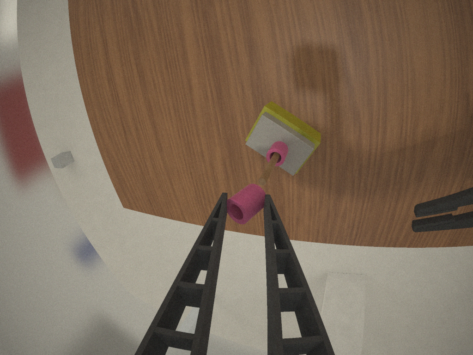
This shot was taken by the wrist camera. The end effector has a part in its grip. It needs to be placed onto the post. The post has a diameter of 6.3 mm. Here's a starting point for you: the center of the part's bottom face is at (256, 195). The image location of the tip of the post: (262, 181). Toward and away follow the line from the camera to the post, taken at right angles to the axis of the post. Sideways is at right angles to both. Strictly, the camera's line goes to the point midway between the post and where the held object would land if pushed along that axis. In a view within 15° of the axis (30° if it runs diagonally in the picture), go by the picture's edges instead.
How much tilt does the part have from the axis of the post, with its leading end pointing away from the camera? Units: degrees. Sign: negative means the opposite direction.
-9

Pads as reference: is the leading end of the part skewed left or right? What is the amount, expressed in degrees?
right, 38 degrees

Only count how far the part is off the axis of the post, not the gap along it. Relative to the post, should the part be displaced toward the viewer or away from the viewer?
Away from the viewer

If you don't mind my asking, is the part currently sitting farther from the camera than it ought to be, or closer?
closer

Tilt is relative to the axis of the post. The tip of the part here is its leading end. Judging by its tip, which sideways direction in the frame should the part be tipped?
Left

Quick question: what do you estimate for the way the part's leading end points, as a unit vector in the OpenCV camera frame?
[0.66, -0.43, 0.62]

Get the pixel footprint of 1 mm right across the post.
1.3

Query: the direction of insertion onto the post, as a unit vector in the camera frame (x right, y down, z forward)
[0.38, -0.48, 0.79]

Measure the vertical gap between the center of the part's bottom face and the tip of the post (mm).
21.5 mm

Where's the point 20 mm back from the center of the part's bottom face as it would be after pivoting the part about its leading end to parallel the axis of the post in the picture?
(246, 214)

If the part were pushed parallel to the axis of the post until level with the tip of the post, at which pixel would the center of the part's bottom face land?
(265, 179)
